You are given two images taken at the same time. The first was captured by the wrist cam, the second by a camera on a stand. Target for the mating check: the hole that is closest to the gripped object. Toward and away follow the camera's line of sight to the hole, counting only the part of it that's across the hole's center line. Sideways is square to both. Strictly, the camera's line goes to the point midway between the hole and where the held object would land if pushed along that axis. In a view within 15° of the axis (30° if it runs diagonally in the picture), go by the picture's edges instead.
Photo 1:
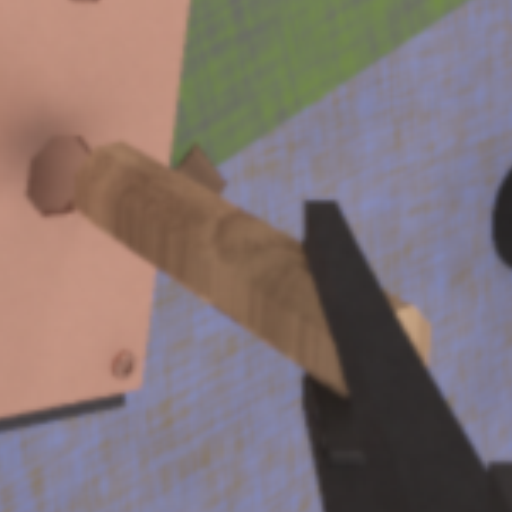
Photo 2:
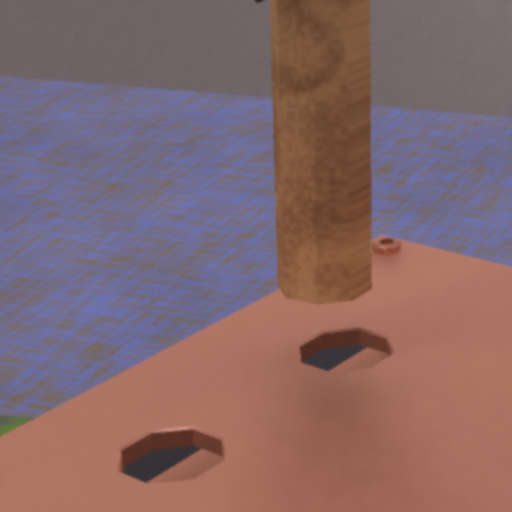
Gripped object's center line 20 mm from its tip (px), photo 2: [322, 159]
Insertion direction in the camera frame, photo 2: [0.05, 0.93, 0.35]
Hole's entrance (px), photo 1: [62, 176]
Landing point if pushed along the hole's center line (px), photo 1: [72, 165]
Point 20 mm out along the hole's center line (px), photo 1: [129, 210]
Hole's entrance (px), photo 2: [345, 349]
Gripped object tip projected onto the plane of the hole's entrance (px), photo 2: [328, 350]
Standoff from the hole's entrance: 11 mm
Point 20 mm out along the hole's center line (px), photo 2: [338, 228]
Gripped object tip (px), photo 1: [107, 182]
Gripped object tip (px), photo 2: [324, 287]
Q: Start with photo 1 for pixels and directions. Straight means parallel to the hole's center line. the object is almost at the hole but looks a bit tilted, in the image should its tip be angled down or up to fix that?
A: its tip should be angled down.
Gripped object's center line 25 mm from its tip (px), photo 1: [199, 240]
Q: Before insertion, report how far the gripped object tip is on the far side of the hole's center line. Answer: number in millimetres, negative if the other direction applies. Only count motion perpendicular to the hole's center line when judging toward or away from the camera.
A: 1
